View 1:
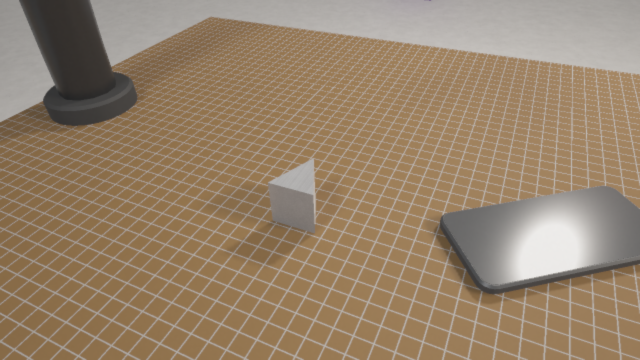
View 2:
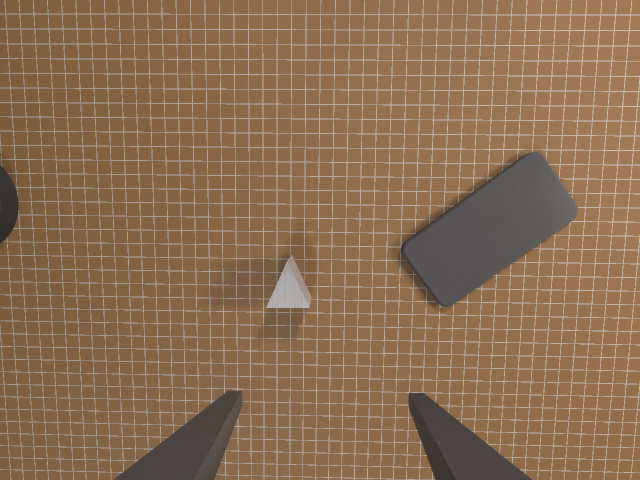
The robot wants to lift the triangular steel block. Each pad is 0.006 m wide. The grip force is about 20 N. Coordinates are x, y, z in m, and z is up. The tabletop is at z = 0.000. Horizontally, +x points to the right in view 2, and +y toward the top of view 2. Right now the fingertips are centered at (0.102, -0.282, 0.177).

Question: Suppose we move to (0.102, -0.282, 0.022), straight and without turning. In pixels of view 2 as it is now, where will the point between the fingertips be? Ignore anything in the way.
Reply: (325, 295)

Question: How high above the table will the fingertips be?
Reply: 0.022 m

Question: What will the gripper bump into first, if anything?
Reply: The triangular steel block

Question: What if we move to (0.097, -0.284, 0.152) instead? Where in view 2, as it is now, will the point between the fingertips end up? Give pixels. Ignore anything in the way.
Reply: (313, 372)

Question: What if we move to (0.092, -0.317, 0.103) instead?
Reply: (308, 385)

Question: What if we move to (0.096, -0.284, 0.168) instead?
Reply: (309, 390)

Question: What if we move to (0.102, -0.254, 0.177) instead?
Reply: (325, 325)
